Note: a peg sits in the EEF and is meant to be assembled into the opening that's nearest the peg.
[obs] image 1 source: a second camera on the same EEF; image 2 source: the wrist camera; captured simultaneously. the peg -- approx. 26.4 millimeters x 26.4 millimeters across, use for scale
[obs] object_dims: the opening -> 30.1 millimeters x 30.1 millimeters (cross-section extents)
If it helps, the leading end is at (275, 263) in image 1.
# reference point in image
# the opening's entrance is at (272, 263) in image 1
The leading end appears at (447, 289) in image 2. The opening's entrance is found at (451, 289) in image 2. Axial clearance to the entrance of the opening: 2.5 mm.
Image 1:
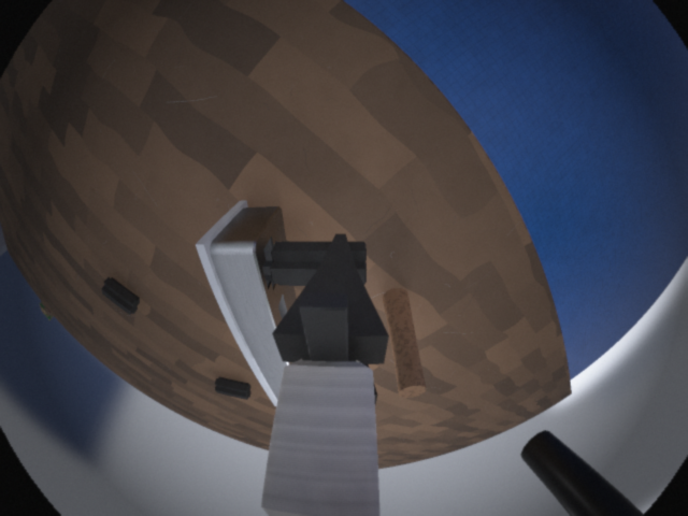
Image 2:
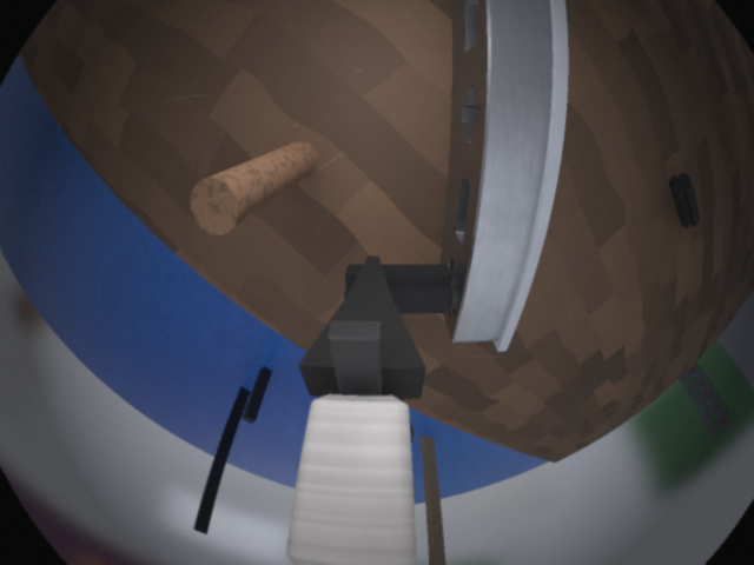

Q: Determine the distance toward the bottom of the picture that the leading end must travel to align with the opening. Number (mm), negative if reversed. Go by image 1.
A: 0.0
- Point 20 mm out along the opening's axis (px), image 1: (302, 264)
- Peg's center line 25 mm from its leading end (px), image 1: (313, 264)
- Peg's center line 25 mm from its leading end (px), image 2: (404, 289)
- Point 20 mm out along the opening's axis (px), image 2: (417, 289)
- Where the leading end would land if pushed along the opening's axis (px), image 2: (451, 289)
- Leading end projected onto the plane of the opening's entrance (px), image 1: (272, 263)
